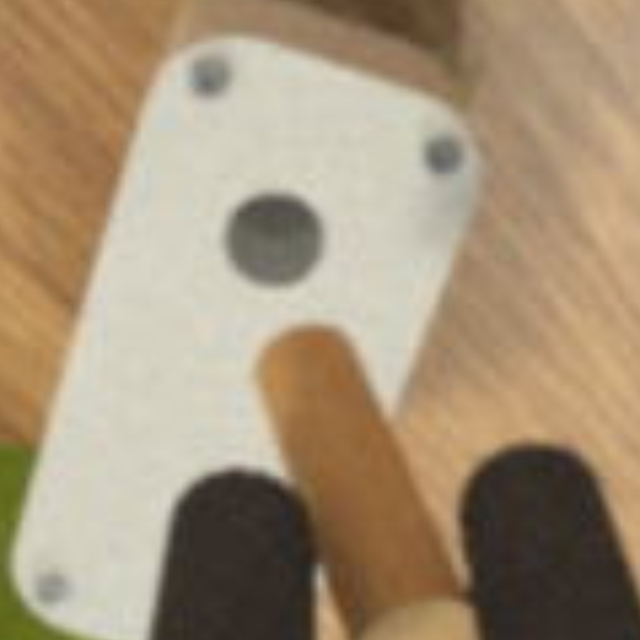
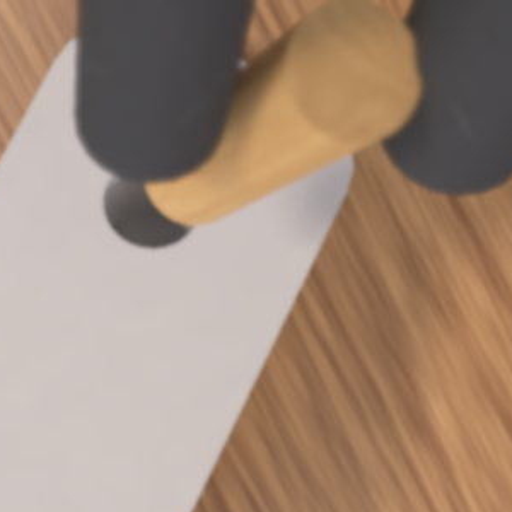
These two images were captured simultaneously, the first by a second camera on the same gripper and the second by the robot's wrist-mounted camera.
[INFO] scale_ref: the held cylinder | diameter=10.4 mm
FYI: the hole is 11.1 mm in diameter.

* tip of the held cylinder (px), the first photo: (305, 367)
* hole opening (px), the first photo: (274, 240)
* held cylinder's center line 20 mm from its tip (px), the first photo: (361, 505)
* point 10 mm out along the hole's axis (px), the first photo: (272, 276)
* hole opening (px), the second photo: (152, 202)
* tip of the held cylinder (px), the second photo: (194, 172)
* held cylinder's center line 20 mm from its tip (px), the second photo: (269, 124)
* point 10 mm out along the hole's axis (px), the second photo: (158, 163)
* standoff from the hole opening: 20.0 mm
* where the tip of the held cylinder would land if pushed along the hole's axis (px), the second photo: (176, 249)
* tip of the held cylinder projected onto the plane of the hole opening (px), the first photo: (306, 285)

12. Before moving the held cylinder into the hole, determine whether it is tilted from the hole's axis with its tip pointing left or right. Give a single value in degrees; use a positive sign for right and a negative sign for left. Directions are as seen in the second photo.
-15

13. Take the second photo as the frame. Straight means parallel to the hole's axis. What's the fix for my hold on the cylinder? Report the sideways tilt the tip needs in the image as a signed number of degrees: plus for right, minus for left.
15°

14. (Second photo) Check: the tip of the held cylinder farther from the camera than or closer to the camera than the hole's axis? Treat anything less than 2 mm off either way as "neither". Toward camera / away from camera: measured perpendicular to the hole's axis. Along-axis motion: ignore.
closer

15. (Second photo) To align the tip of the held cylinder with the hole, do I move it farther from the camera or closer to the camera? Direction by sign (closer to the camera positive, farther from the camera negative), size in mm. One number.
-5.0

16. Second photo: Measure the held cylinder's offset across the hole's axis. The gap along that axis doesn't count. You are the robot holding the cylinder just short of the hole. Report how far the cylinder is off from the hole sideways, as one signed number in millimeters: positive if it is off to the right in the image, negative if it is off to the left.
+3.7 mm

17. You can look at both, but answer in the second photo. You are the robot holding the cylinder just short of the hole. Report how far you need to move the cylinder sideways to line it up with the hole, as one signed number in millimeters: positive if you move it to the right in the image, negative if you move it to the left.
-3.7 mm

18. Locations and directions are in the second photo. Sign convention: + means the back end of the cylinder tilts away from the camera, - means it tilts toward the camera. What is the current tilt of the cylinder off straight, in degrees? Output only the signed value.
-11
